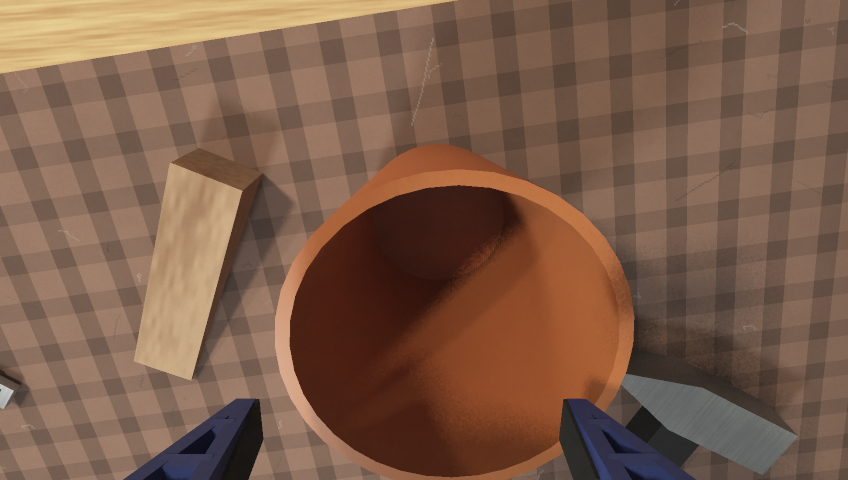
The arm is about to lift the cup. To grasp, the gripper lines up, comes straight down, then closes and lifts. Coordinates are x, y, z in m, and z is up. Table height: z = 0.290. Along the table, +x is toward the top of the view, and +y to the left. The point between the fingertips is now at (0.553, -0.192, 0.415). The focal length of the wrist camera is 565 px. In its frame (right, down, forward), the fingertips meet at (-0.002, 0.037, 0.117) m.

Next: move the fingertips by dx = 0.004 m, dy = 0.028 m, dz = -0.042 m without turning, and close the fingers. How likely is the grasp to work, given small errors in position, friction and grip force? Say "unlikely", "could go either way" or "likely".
likely

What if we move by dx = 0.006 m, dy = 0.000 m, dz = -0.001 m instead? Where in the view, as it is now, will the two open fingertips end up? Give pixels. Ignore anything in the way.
(259, 391) and (562, 392)

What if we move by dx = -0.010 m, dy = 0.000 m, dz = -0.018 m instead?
(285, 408) and (541, 408)

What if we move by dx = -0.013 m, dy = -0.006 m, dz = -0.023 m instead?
(315, 403) and (560, 403)

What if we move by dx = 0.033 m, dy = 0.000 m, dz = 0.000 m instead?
(244, 271) and (575, 273)

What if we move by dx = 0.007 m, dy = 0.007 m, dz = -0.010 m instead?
(238, 363) and (521, 363)

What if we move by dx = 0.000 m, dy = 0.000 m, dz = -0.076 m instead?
(319, 273) and (505, 274)

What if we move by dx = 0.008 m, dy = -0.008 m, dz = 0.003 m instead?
(292, 395) and (605, 395)
